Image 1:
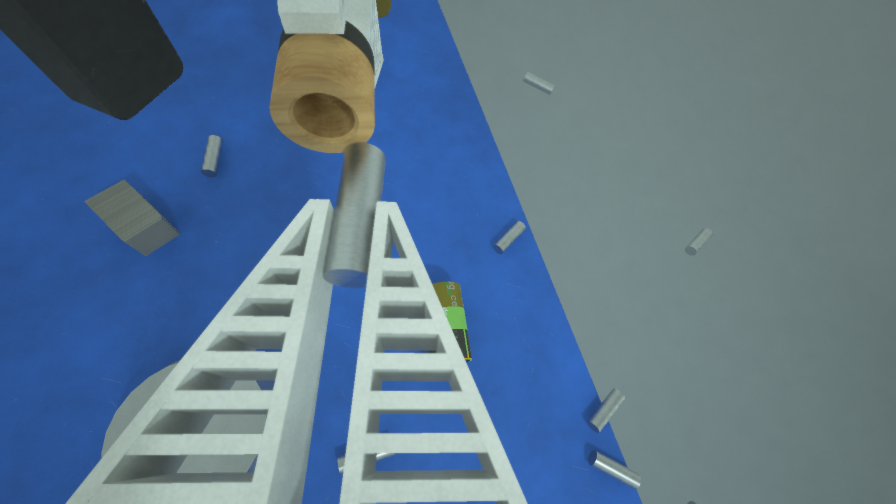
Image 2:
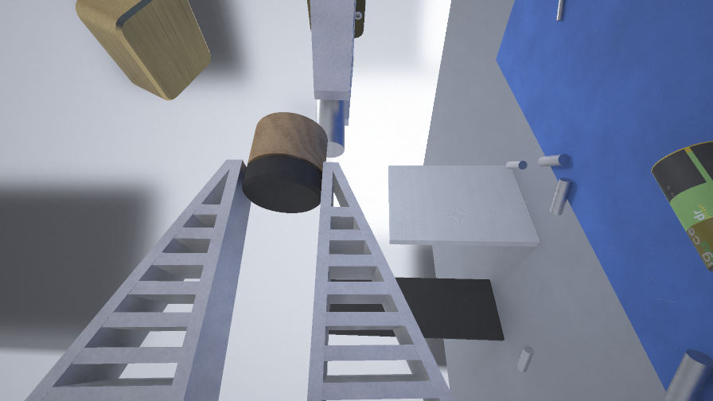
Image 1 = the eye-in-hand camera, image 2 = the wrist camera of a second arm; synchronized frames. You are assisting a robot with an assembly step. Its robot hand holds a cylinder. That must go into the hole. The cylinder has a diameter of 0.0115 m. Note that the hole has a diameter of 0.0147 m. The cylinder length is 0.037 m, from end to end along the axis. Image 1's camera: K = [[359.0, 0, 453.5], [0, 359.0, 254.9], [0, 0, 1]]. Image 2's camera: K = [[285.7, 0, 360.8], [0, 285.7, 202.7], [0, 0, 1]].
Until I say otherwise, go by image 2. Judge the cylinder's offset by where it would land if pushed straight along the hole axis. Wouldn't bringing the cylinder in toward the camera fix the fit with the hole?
Yes
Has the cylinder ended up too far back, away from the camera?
Yes
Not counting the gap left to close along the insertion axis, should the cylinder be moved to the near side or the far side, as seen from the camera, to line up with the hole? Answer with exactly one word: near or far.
near
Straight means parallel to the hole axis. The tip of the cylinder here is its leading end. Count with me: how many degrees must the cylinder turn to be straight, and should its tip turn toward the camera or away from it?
5 degrees, toward the camera.
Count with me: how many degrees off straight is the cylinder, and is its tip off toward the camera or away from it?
5 degrees, away from the camera.
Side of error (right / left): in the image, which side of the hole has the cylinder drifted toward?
Right
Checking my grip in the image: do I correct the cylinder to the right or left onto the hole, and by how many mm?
Left, 14 mm
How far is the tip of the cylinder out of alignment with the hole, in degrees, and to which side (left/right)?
3 degrees, right
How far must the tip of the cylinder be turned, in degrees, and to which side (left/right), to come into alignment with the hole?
3 degrees, left
